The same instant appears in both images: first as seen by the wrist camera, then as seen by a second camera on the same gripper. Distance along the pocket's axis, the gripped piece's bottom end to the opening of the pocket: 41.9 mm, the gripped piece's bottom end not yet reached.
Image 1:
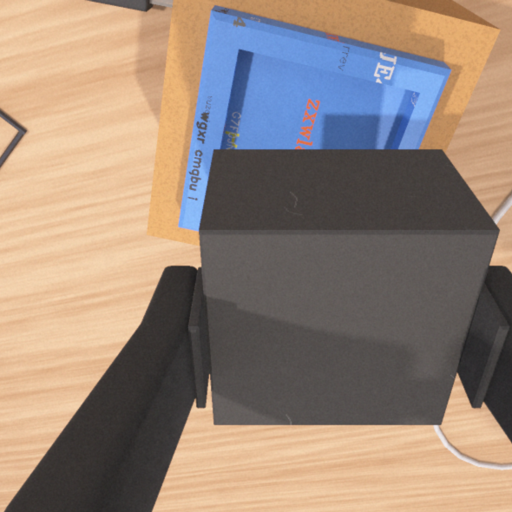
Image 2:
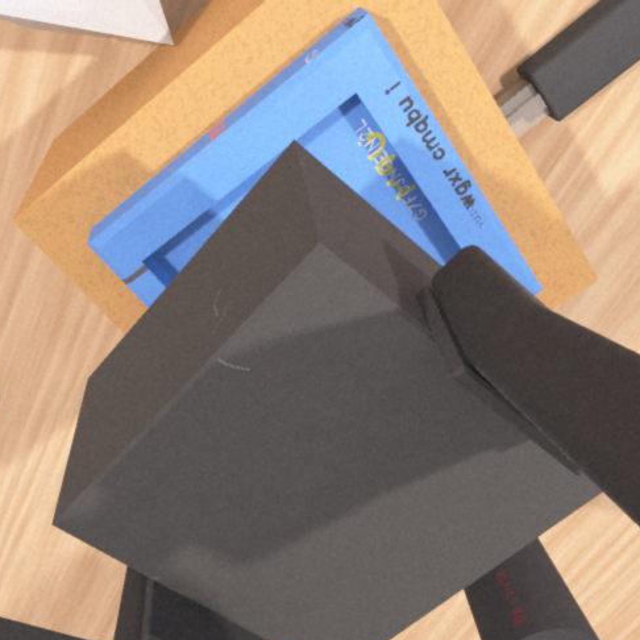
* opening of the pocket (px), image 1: [305, 156]
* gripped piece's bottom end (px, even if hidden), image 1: [320, 243]
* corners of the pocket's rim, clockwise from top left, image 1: [238, 48], [420, 92], [360, 244], [208, 211]
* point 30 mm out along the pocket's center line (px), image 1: [308, 197]
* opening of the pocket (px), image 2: [320, 277]
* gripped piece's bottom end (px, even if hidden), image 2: [304, 357]
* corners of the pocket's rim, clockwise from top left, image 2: [141, 261], [356, 92], [491, 293], [291, 423]
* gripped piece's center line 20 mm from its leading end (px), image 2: [315, 421]
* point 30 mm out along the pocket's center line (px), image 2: [341, 339]
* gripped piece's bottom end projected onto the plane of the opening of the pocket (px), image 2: [281, 267]
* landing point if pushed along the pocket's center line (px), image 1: [315, 180]
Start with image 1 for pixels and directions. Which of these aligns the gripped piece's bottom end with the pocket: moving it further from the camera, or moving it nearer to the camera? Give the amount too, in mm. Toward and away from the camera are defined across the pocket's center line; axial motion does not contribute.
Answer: 9 mm nearer
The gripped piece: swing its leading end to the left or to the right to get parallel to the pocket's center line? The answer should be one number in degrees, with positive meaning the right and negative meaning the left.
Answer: 3
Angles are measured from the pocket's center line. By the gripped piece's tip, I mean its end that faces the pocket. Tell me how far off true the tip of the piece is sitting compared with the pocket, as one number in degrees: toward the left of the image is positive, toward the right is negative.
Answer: 3°
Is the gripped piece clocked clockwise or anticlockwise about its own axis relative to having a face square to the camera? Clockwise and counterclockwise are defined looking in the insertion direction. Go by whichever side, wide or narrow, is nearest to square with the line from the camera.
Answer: clockwise
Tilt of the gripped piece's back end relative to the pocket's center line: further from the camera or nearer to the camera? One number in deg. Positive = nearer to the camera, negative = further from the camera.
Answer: -1
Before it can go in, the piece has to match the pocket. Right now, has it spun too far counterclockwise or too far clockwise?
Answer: counterclockwise
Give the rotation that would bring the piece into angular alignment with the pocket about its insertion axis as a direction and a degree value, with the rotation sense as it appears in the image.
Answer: clockwise 12 deg
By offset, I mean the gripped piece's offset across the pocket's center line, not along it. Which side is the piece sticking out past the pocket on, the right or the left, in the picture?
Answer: right
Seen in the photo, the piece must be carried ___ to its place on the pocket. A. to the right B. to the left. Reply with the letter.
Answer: B
